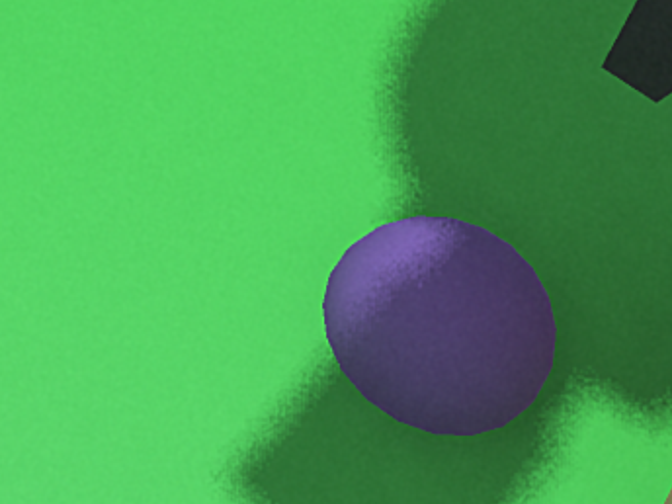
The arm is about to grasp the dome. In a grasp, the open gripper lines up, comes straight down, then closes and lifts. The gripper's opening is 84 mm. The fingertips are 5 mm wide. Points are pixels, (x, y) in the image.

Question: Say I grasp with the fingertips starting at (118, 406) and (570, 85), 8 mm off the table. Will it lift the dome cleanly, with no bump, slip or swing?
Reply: No.
